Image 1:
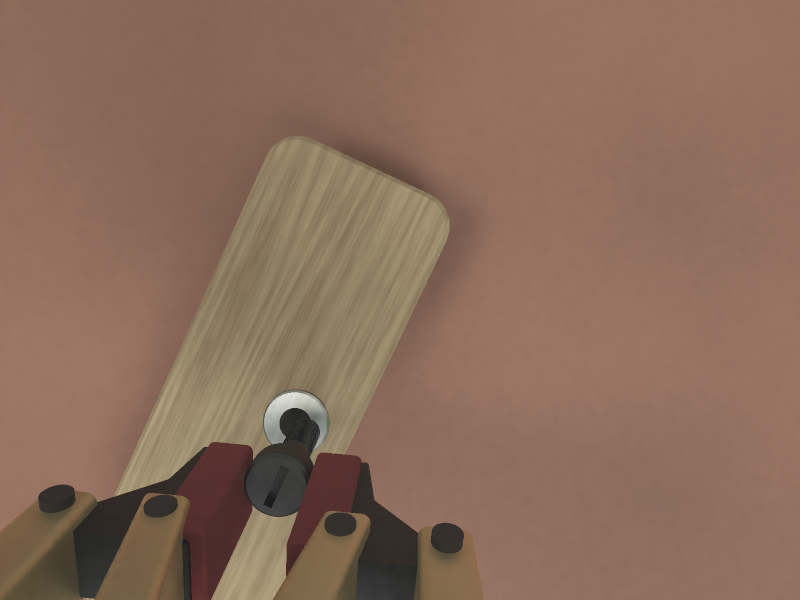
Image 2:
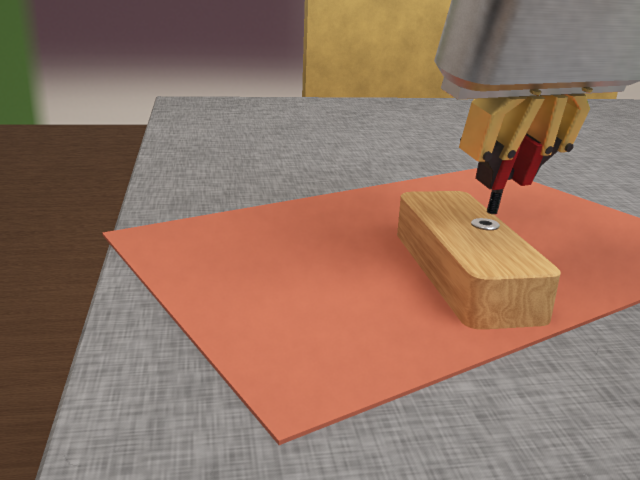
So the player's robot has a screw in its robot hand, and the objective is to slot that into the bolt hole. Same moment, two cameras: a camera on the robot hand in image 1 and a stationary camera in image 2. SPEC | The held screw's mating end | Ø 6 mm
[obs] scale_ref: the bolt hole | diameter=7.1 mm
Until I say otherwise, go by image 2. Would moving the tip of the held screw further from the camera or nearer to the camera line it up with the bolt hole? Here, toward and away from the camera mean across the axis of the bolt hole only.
Nearer
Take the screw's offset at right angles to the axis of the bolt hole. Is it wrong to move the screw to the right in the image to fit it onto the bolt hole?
Yes
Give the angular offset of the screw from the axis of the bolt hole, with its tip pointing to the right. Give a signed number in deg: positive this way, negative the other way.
-5
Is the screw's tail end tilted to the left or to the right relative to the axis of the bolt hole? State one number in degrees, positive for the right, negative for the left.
5
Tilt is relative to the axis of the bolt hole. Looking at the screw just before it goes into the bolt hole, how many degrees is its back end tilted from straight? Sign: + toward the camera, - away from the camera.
+3°
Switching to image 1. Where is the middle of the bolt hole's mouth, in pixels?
(295, 423)
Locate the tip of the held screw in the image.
(306, 431)
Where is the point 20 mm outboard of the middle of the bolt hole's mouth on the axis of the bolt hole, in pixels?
(270, 451)
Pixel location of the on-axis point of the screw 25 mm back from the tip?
(277, 485)
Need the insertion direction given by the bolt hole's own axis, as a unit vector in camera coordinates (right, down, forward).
[0.06, -0.05, 1.00]
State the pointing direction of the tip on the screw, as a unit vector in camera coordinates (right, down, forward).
[0.04, -0.15, 0.99]
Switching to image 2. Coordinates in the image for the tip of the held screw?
(491, 212)
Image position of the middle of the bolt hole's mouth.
(485, 222)
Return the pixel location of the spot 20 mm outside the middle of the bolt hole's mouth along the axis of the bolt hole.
(491, 186)
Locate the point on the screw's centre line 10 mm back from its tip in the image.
(496, 194)
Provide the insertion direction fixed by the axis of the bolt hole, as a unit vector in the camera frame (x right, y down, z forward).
[-0.04, 0.92, 0.39]
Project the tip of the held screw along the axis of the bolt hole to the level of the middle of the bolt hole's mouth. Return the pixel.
(490, 221)
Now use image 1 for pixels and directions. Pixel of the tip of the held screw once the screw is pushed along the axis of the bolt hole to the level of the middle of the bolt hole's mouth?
(311, 424)
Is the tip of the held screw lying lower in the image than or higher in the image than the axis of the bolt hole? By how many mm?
Lower, 0.1 mm
